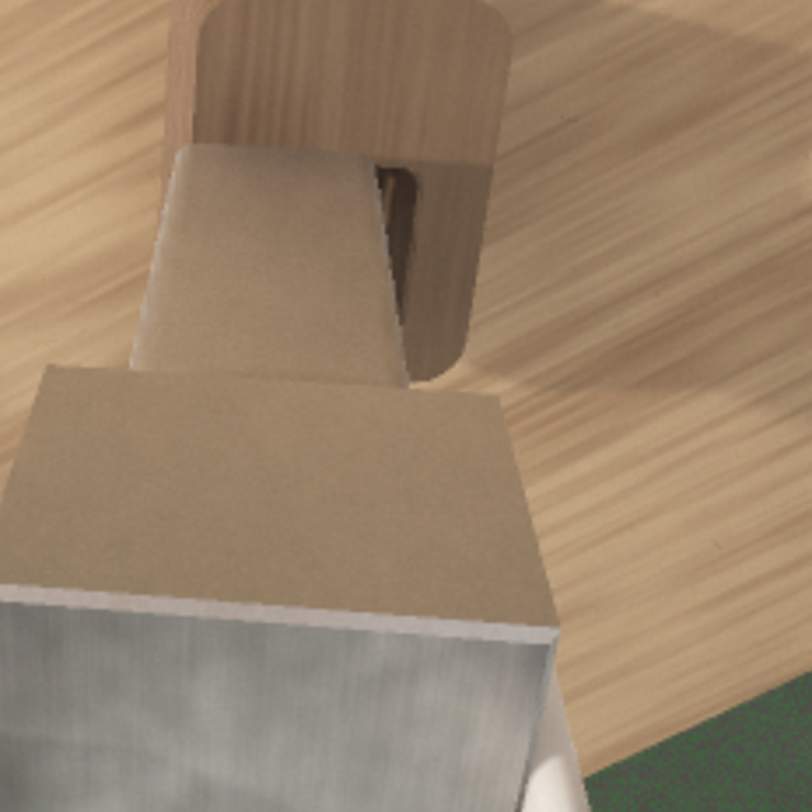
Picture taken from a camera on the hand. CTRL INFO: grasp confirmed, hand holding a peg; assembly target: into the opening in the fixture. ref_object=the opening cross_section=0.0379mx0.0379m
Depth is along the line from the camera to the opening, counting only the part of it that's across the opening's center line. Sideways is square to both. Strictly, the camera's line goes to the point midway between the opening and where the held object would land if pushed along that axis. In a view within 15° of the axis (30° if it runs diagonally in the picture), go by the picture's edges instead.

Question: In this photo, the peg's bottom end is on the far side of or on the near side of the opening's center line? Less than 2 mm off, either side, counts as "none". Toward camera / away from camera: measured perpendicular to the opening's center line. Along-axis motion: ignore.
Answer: Near side
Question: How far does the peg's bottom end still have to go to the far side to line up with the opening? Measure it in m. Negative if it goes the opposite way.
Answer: 0.0150
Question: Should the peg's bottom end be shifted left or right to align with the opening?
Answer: Right
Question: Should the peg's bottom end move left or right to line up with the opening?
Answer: Right
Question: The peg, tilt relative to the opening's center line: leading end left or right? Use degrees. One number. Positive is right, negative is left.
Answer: 11
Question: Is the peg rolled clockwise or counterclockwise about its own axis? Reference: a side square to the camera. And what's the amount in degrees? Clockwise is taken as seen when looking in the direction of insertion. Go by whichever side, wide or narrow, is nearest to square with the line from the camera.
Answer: Clockwise, 1°
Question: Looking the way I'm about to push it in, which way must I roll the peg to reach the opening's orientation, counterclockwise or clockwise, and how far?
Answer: Clockwise, 2°.
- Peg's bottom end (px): (270, 236)
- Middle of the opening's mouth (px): (320, 254)
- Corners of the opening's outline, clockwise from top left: (235, 166), (421, 169), (399, 335), (223, 335)
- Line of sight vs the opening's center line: 29°
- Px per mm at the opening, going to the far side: 4.3
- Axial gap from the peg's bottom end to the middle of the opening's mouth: 0.0131 m
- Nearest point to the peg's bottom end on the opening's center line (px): (334, 283)
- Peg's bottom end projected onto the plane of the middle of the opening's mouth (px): (259, 208)
